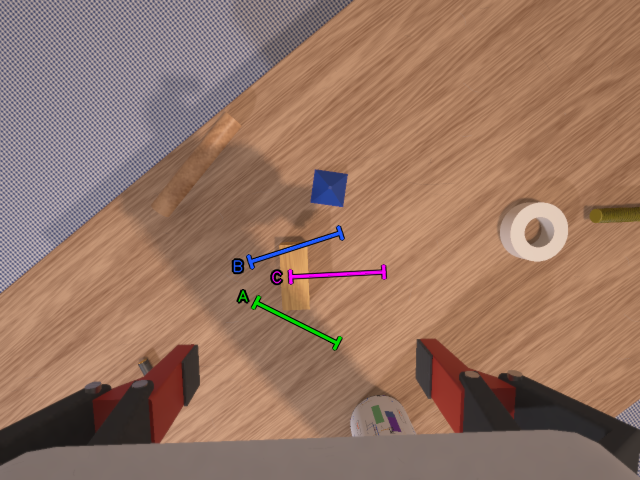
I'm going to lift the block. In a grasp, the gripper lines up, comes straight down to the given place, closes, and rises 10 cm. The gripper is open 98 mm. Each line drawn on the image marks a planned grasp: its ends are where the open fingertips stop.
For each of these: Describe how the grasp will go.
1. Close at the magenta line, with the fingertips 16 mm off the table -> A finger hits the block on the way in.
